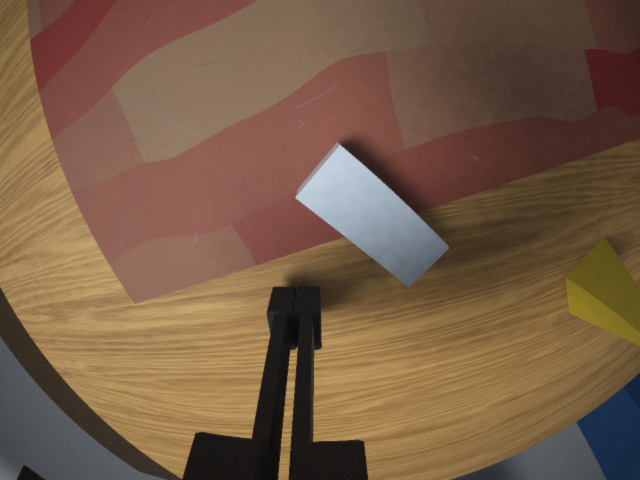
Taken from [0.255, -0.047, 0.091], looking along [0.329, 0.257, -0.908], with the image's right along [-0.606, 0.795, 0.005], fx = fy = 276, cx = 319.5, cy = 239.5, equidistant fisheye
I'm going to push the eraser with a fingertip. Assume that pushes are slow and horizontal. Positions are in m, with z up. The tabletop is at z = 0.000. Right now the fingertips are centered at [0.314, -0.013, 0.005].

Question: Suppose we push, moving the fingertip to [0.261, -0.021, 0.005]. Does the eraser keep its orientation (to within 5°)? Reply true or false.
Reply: false
